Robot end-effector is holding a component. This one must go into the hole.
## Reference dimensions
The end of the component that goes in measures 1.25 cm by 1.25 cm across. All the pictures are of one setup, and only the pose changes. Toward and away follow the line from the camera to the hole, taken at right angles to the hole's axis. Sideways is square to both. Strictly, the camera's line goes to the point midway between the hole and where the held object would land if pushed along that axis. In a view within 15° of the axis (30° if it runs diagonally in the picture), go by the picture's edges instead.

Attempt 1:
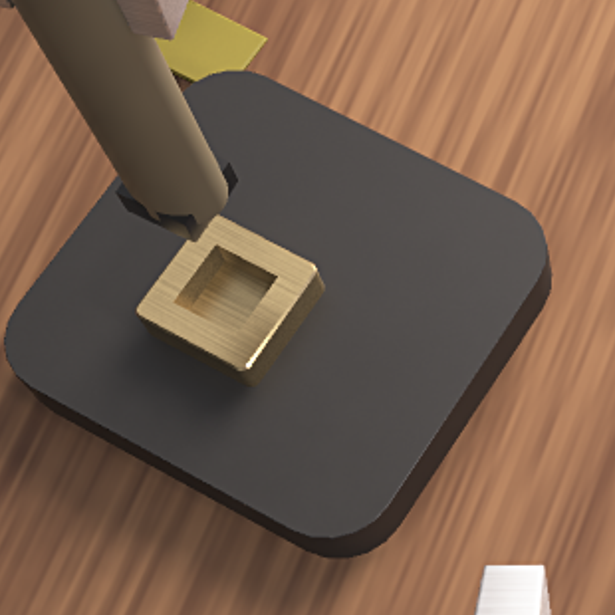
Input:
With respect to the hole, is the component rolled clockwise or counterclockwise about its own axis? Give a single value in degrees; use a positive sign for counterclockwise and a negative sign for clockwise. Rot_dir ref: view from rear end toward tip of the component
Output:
2
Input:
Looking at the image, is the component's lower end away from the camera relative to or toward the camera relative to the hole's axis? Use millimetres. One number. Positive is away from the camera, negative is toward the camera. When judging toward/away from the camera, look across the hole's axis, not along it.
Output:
1.0
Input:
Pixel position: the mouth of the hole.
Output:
[225, 289]

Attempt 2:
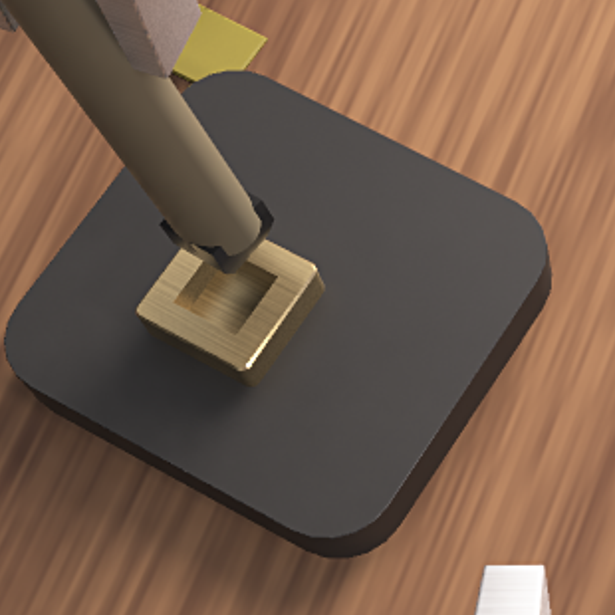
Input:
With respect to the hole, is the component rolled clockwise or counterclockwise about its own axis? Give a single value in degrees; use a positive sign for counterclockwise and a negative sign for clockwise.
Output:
-6
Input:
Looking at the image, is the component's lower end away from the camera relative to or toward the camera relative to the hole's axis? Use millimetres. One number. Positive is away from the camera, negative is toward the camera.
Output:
3.1
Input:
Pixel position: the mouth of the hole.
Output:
[225, 289]

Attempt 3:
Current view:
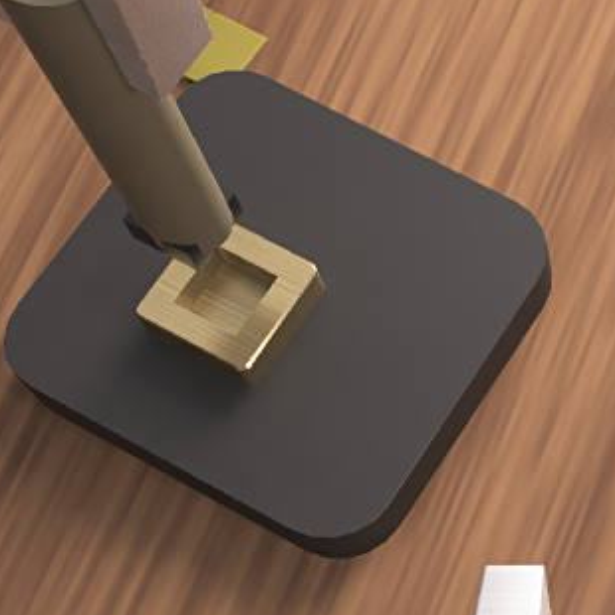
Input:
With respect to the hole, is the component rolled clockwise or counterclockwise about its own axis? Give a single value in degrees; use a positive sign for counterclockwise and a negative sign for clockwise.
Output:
0
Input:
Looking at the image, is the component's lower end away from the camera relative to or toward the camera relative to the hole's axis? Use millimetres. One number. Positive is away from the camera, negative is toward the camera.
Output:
0.0
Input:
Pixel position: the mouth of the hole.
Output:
[225, 289]

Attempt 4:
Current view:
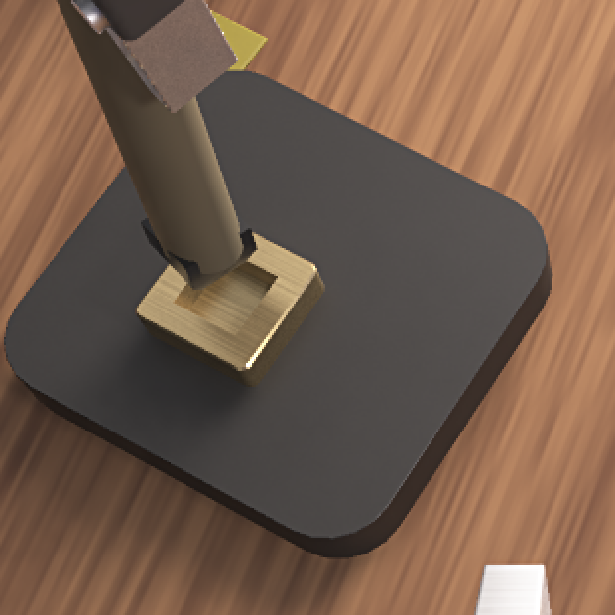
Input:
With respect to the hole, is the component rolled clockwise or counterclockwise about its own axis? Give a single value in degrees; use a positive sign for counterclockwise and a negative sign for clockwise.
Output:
-18
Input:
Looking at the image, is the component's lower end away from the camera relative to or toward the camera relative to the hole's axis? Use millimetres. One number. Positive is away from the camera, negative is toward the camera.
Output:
0.1
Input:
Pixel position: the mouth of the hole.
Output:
[225, 289]

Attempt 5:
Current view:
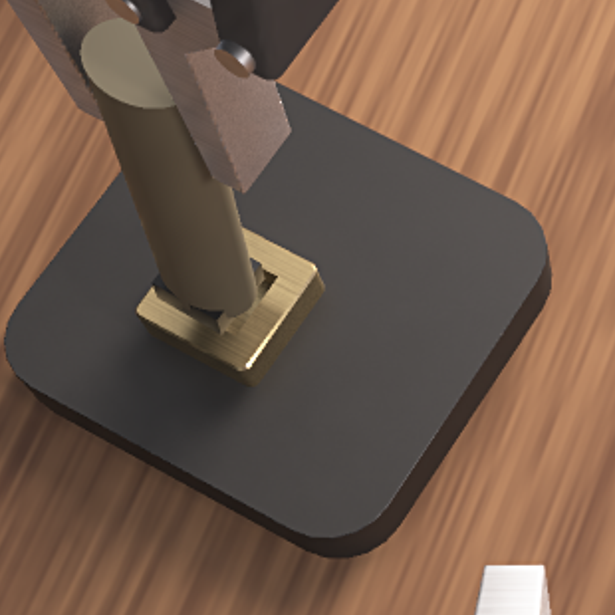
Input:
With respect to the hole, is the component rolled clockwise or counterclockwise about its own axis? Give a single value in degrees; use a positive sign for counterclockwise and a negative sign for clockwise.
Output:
0
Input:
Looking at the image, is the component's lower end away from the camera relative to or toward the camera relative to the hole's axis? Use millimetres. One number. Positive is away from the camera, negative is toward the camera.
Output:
-2.4
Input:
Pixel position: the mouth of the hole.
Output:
[225, 289]

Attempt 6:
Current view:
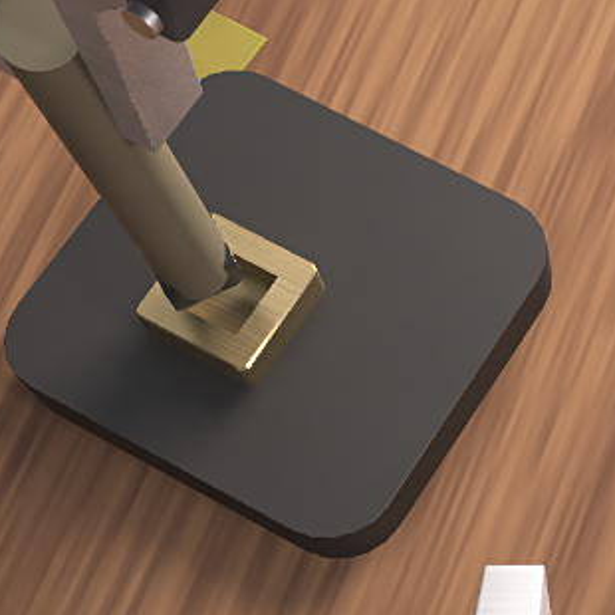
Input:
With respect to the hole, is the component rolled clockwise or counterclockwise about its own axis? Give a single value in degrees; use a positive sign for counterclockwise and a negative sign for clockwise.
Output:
-32
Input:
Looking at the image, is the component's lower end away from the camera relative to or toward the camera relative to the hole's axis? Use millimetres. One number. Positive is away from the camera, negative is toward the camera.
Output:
2.2
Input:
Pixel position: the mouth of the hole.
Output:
[225, 289]
